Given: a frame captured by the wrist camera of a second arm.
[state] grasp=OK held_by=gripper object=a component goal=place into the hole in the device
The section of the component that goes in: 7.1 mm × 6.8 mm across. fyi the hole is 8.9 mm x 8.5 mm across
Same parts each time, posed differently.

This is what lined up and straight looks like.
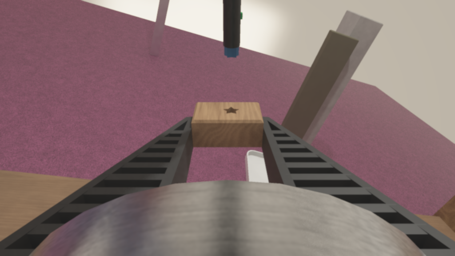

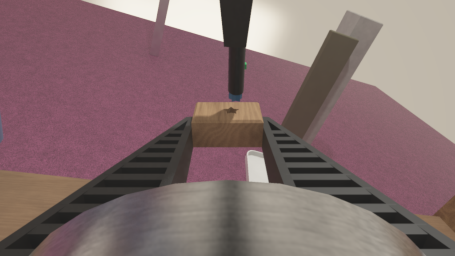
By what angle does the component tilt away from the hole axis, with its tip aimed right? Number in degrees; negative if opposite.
-1
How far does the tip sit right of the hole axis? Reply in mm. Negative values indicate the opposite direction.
2.2
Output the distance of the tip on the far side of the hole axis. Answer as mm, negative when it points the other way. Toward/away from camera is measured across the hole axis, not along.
0.8
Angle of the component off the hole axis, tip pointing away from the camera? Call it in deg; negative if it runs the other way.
0
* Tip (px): [235, 99]
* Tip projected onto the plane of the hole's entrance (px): [235, 109]

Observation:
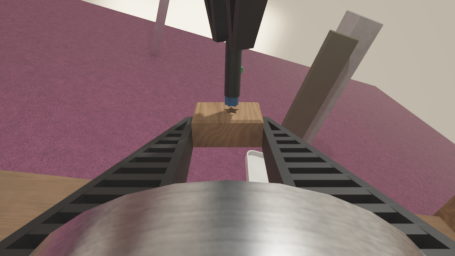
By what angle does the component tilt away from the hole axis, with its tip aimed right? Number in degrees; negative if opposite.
-2
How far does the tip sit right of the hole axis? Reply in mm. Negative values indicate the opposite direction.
0.2
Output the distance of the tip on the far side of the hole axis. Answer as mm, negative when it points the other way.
-3.8
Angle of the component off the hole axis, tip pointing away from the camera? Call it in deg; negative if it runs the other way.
-12
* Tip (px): [231, 105]
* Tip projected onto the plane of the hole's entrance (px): [231, 113]

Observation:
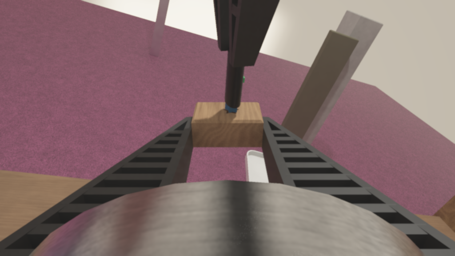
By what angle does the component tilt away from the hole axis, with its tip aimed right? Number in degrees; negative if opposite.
-4
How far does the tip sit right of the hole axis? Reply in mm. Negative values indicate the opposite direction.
0.3
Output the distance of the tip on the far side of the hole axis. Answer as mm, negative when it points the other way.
-0.3
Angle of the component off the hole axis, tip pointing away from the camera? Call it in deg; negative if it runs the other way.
7
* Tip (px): [231, 109]
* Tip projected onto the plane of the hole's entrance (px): [231, 110]

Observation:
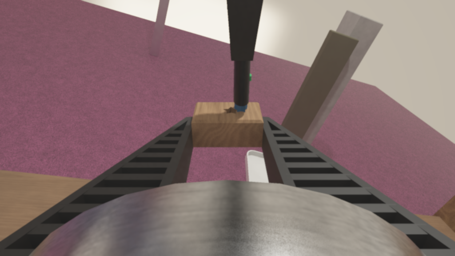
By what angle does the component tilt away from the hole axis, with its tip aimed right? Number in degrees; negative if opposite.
0
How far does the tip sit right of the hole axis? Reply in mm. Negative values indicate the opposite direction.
5.2
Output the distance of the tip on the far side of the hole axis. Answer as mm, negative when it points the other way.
0.8
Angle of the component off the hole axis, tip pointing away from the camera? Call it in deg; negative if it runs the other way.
0
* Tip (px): [240, 109]
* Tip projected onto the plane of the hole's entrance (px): [240, 109]
